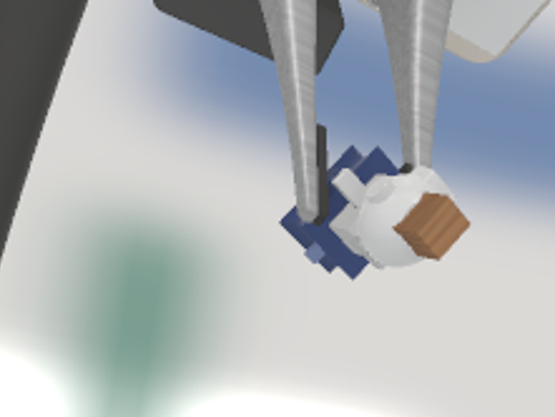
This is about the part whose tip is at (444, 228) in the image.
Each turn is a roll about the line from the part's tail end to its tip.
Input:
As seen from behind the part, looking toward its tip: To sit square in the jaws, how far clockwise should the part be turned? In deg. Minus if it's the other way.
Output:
27

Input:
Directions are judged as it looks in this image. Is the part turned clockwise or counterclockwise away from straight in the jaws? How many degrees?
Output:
Clockwise, 27°

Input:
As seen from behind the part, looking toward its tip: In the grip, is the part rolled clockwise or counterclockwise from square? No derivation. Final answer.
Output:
Counterclockwise
